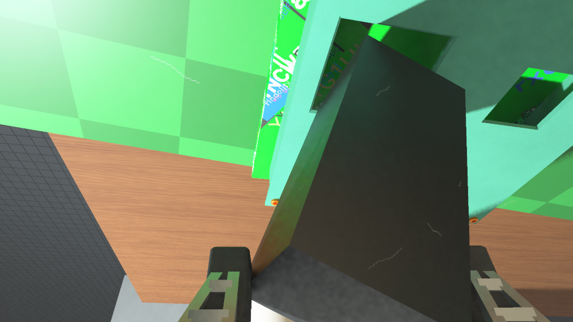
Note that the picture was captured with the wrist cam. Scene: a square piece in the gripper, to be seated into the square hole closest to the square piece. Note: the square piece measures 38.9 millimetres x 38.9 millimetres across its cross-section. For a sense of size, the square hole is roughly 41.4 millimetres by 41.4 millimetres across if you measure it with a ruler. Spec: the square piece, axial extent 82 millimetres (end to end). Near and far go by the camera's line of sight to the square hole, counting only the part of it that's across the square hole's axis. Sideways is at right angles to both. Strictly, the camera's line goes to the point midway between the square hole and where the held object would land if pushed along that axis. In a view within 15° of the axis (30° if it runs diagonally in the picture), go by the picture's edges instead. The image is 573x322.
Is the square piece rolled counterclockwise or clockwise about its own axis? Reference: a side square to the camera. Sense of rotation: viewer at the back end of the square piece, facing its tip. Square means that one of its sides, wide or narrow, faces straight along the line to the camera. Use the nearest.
Clockwise

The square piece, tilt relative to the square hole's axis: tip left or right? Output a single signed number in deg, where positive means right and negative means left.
+17

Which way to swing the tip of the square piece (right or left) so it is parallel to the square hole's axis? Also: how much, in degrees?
17° left

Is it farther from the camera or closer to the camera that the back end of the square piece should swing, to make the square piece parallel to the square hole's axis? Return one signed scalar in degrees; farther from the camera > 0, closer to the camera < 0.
+10

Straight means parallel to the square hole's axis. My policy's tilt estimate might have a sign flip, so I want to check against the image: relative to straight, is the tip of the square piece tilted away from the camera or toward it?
The tip is tilted away from the camera.

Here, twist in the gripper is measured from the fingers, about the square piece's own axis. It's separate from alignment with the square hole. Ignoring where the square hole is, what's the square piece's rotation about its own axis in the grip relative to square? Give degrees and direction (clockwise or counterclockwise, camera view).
20° clockwise

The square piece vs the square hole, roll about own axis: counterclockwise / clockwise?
Clockwise

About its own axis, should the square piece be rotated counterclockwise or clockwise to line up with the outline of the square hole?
Counterclockwise

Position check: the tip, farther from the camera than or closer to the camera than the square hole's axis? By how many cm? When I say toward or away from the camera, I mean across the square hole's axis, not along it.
0.5 cm farther
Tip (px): [383, 100]
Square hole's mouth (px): [375, 78]
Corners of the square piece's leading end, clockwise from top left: [366, 33], [465, 89], [396, 152], [317, 109]
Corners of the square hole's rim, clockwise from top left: [341, 19], [453, 38], [401, 122], [311, 111]
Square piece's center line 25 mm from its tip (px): [373, 144]
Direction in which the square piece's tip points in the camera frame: [0.33, -0.70, 0.63]
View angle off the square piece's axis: 36°
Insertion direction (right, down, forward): [-0.01, -0.76, 0.65]
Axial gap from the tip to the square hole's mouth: 0.8 cm
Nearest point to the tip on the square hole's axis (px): [380, 91]
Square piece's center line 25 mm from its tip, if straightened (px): [399, 148]
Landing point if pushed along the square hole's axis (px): [379, 86]
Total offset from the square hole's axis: 0.5 cm
